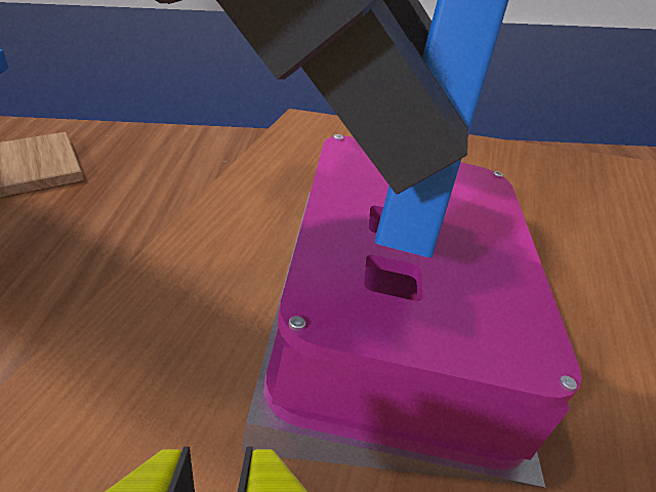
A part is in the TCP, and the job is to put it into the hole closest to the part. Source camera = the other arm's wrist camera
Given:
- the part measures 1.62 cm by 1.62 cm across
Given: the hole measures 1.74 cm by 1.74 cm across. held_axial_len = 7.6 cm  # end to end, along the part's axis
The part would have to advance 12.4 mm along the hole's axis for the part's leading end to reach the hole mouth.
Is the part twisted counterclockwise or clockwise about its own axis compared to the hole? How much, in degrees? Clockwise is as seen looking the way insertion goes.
7° clockwise
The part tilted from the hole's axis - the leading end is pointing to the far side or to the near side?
near side
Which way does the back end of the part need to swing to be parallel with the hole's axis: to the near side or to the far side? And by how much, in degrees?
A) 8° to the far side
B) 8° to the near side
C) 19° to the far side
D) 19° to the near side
D
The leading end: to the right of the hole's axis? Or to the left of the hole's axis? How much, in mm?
0.5 mm left
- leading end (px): (403, 243)
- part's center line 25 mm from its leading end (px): (428, 156)
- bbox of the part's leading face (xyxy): [373, 229, 432, 258]
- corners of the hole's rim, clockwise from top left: (366, 253), (421, 265), (423, 302), (363, 289)
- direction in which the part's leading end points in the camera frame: [-0.22, 0.93, 0.29]
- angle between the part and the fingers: 50°
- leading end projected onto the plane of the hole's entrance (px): (392, 276)
